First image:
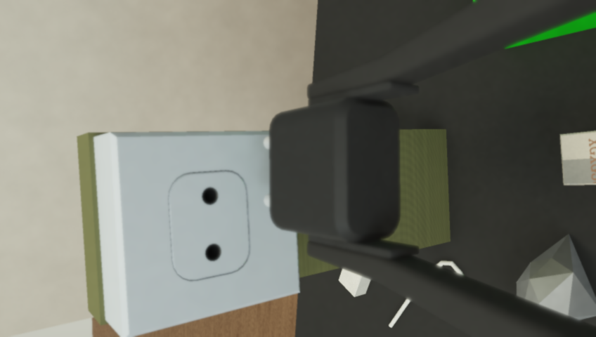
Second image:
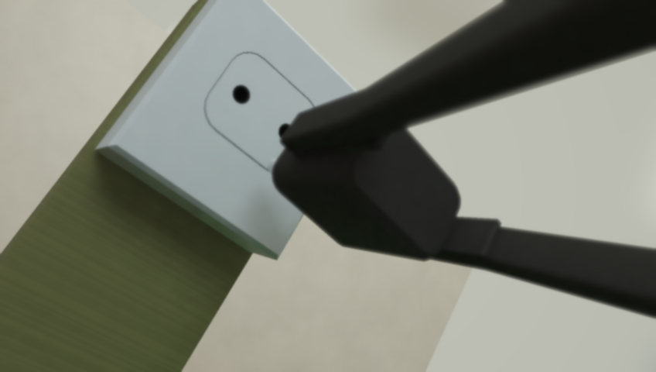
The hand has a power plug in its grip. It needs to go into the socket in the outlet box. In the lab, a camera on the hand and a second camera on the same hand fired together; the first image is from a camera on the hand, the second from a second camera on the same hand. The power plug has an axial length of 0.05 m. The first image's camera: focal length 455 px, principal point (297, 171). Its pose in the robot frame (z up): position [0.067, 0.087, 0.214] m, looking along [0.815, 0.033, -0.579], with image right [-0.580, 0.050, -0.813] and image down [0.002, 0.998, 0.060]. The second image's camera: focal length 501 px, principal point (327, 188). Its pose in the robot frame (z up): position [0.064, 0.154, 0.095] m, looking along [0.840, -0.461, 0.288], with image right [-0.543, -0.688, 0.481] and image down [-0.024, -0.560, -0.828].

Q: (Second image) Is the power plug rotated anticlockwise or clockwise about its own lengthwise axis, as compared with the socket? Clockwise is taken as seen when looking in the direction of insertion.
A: clockwise
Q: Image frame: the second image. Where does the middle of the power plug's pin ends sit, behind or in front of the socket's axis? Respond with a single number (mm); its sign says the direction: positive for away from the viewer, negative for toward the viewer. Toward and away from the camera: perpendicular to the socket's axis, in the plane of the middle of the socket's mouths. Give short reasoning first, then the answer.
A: The second image: tip at (295, 186), socket at (264, 114)
The first image: tip at (268, 171), socket at (211, 224)
Let g be the gap along the axis, d the offset away from the second image's camera, and s the offset downward in the second image
s ≈ 23.1 mm
In the second image it looks 3.8 mm out along the axis: 0.45 g + 0.88 d - 0.14 s = 3.8
In the first image it looks 14.0 mm out along the axis: 0.43 g - 0.78 d + 0.46 s = 14.0
Solving: g = 11.6 mm, d = 2.1 mm
=> +2.1
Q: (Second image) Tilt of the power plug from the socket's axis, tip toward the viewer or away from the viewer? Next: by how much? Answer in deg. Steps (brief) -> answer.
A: If it were straight, the power plug would be seen about 29° from end-on
It's seen about 30° from end-on
Its tail end leans 30 - 29 = 1° away from the viewer, so its tip points toward the viewer
=> toward, 1°
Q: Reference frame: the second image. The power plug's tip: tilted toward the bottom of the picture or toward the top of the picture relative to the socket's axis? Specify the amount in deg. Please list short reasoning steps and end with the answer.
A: Tip at (295, 186)
50 mm back along its center line: (411, 188)
If it were straight, that would be at (407, 191)
The difference has a component of 2.2 px toward the top of the picture
At about 4.56 px/mm, that's 2.2 / 4.56 = 0.5 mm
Its tail end leans asin(0.5 / 50) = 1° that way, so its tip points toward the bottom of the picture
=> down, 1°
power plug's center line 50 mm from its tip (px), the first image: (374, 169)
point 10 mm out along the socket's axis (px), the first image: (225, 227)
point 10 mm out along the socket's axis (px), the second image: (279, 110)
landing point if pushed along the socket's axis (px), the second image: (277, 185)
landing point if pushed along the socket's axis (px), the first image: (250, 171)
